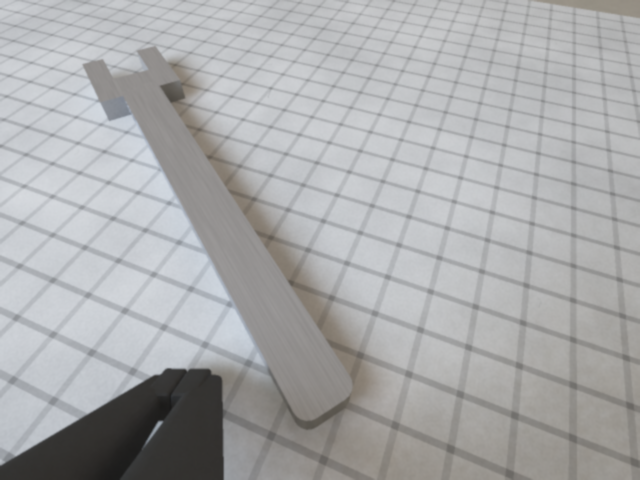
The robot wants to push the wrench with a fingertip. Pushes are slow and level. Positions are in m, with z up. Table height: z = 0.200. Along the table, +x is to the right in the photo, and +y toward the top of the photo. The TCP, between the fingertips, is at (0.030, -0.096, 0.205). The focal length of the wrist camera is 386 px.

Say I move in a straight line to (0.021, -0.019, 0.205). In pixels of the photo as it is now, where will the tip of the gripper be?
(206, 190)

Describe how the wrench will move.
It slides, and turns counterclockwise by about 10° (seen from above).
